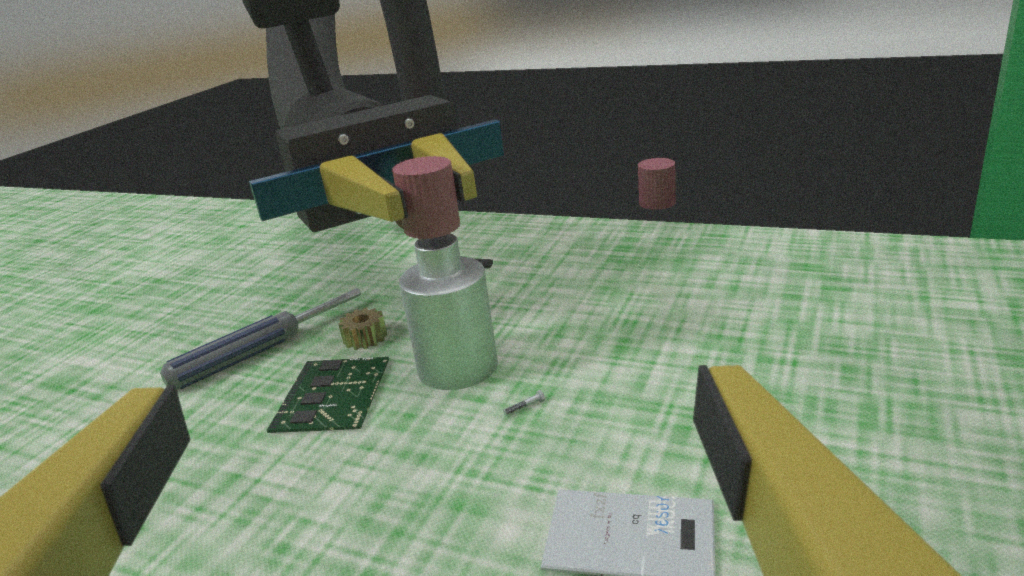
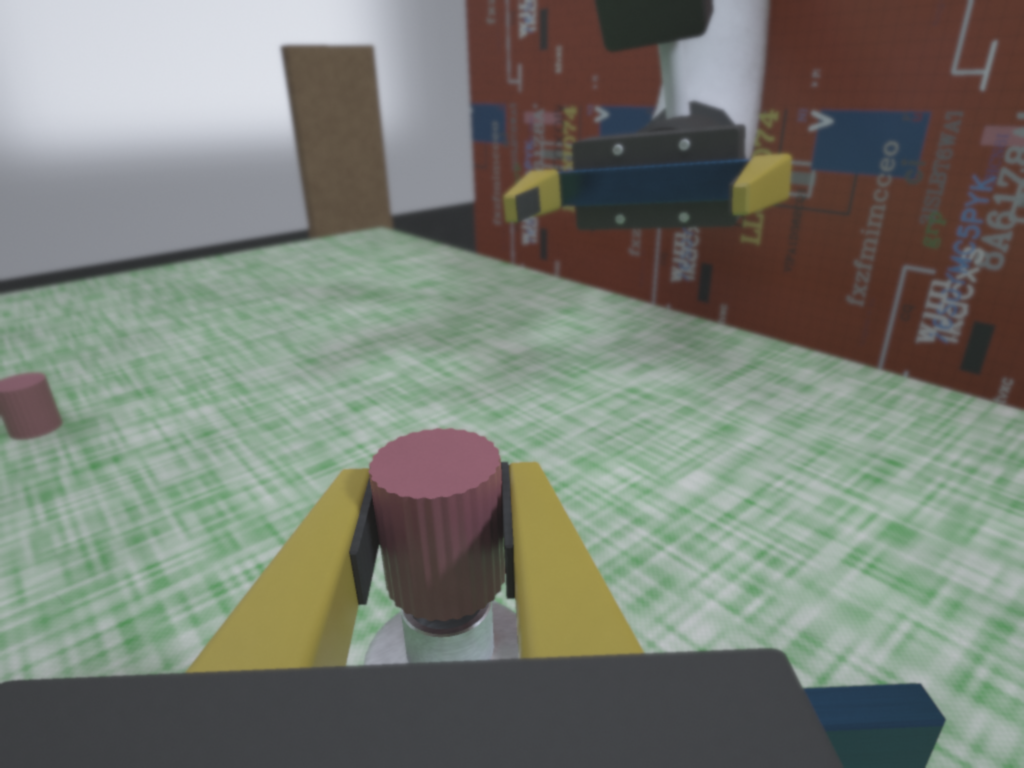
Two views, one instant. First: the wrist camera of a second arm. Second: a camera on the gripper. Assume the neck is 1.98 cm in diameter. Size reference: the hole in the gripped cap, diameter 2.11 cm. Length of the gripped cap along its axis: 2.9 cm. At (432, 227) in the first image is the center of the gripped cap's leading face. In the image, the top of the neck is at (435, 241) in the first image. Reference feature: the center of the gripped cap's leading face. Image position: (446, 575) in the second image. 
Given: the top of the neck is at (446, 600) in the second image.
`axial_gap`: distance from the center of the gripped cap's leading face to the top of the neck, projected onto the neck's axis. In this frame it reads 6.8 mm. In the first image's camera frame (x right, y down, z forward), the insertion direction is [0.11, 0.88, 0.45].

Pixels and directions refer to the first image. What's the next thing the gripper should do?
It's lined up and straight, so push it straight on.
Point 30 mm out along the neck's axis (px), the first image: (424, 177)
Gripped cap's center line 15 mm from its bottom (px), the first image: (426, 195)
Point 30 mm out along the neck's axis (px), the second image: (436, 484)
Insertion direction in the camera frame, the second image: [0.03, 0.90, 0.43]
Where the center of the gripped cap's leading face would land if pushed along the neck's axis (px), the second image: (448, 600)
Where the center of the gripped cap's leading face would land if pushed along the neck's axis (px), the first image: (434, 241)
